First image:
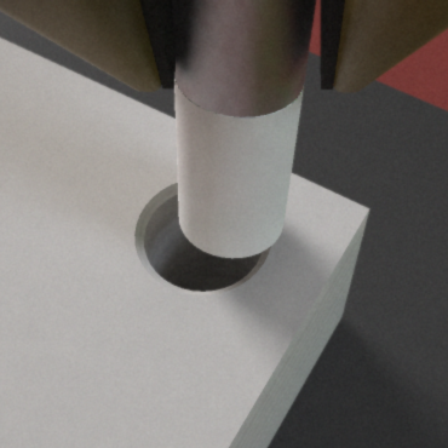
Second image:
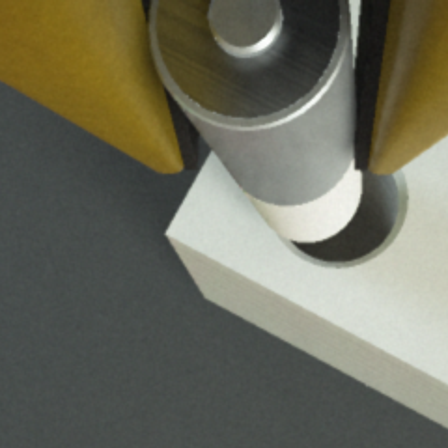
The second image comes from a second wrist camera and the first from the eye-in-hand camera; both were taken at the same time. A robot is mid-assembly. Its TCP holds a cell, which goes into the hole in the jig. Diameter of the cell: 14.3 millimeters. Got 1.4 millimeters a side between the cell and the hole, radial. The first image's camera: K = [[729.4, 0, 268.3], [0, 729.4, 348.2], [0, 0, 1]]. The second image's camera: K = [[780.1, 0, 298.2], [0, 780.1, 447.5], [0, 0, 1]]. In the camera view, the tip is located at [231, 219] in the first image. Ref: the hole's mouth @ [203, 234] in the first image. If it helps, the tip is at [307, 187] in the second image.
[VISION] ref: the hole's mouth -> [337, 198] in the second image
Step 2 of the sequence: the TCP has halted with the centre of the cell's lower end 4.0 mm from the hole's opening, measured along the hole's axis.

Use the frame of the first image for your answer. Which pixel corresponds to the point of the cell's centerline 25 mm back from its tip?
[240, 60]

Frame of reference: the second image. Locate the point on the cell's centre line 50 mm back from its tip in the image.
[247, 21]

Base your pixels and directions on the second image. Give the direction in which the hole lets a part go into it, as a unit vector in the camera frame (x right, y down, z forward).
[0.03, 0.06, 1.00]

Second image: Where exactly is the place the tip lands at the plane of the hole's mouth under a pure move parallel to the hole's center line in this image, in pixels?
[308, 198]

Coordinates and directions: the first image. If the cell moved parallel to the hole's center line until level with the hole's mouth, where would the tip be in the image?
[232, 234]

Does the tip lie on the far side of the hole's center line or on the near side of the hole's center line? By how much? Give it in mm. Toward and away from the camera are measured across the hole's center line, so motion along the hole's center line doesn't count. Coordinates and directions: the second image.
0 mm

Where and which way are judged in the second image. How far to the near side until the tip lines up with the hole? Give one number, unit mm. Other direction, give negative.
0

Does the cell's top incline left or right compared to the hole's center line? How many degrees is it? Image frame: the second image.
Left, 3.6°

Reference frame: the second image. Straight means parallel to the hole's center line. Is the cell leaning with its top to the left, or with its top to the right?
Top to the left

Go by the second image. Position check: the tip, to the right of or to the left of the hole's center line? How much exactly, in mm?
Left, 4 mm

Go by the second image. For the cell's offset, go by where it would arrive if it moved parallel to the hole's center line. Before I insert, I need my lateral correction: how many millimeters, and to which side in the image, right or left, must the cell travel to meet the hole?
4 mm, right

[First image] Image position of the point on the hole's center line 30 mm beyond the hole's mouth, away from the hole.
[185, 78]

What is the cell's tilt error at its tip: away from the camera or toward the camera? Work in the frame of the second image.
The tip is off by 9.0° away from the camera.

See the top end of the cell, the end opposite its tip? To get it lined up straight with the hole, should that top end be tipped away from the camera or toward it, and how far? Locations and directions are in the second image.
Away from the camera, 9.0 degrees.

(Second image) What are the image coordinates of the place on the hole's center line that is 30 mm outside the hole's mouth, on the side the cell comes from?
[342, 85]

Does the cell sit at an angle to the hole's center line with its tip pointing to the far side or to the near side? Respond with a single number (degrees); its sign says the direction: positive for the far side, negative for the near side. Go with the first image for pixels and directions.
-8.6

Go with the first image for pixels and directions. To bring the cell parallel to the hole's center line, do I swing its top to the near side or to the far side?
Near side
